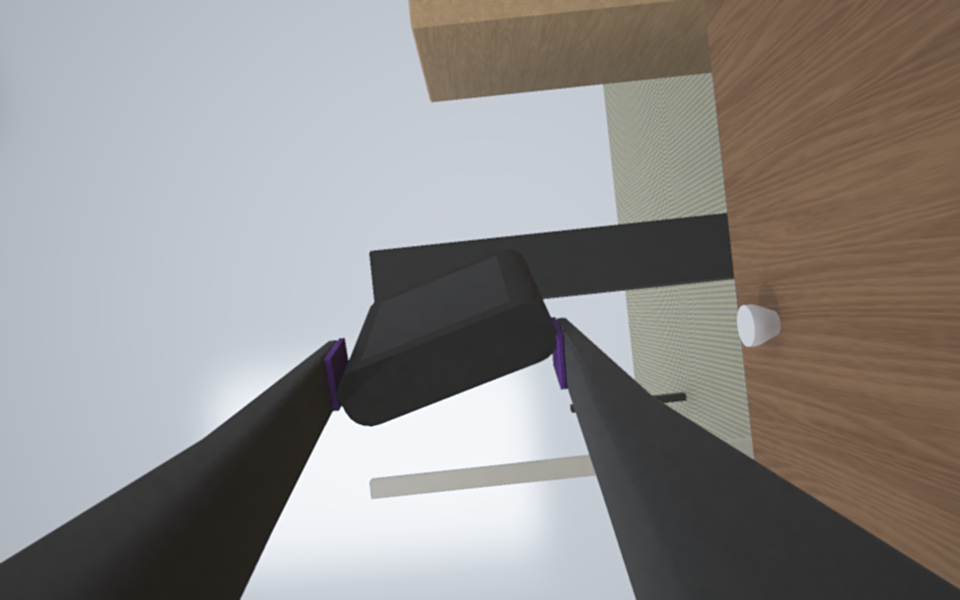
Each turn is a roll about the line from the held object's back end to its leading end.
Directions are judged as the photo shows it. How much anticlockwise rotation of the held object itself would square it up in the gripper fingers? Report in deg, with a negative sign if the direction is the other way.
-16
